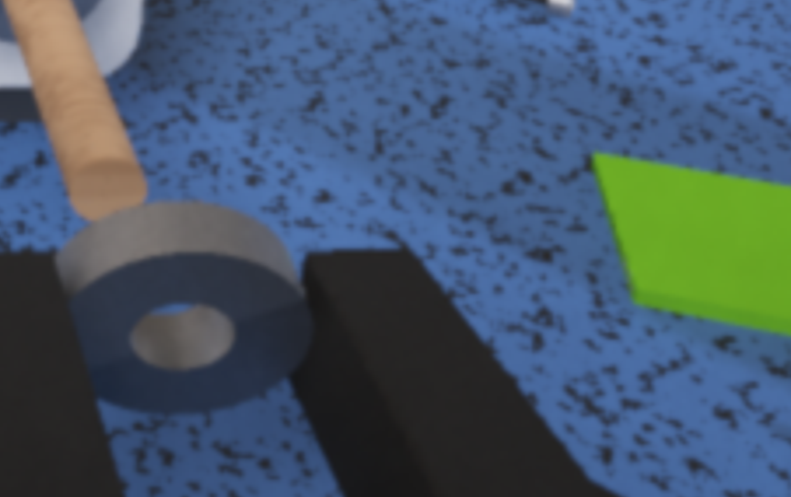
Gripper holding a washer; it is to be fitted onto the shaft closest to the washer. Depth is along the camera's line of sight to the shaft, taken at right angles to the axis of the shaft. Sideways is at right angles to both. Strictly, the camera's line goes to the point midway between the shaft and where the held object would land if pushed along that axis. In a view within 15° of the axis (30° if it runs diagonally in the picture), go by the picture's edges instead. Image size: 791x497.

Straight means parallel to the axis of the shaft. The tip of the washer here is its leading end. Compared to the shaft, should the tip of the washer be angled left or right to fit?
Left.
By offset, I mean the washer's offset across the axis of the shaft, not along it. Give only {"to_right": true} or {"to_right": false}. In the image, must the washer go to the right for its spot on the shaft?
{"to_right": false}
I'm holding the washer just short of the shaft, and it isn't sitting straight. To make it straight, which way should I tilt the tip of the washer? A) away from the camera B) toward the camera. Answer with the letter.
A
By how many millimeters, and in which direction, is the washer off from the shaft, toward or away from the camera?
1 mm toward the camera
